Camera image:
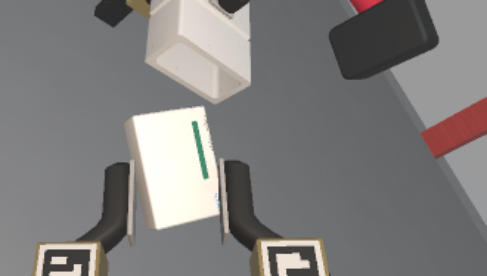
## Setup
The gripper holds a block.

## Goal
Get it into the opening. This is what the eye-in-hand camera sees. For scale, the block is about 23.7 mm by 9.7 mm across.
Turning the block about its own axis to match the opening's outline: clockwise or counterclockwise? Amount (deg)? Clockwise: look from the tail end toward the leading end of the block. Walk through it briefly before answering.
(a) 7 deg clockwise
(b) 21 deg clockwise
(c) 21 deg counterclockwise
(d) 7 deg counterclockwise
Across its leading end, its midline runs from [128, 118] to [196, 108]
Matched to the opening, that would run from [135, 115] to [189, 111]
So it's rolled about 21° counterclockwise
Answer: b
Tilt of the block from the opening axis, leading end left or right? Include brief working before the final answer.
Leading end at [163, 113]
30 mm back along its center line: [184, 209]
If it were straight, that would be at [157, 204]
The difference has a component of 27.0 px right
At about 3.43 px/mm, that's 27.0 / 3.43 = 7.9 mm
Its tail end leans asin(7.9 / 30) = 15° that way, so its leading end points left
Answer: Left
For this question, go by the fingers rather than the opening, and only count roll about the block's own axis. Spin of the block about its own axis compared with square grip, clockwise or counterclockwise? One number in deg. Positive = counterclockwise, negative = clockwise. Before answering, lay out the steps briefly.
Across its leading end, its midline runs from [128, 118] to [196, 108]
Square in the fingers, that would run from [127, 121] to [200, 105]
So it's rolled about 24° clockwise
Answer: -24
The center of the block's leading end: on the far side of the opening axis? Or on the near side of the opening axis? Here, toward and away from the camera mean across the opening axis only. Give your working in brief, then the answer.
Leading end at [163, 113], opening at [199, 72]
Gap along the axis ≈ 5.9 mm
Pushed straight in, it lands at [164, 97]
Its miss has a component of 26.7 px to the far side
Scale that way ≈ 2.08 px/mm
Offset = 26.7 / 2.08 = 12.8 mm
Answer: Far side
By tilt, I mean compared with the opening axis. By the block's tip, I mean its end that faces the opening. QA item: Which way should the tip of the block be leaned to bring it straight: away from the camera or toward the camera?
The tip should be leaned 26° away from the camera.
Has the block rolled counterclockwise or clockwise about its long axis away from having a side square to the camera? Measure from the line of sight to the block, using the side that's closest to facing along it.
Clockwise
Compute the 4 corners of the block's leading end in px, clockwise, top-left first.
[124, 121], [133, 115], [202, 105], [190, 111]
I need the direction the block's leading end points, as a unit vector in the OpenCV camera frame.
[-0.21, -0.98, 0.00]
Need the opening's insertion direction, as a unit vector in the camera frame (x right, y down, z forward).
[0.06, -0.90, 0.43]
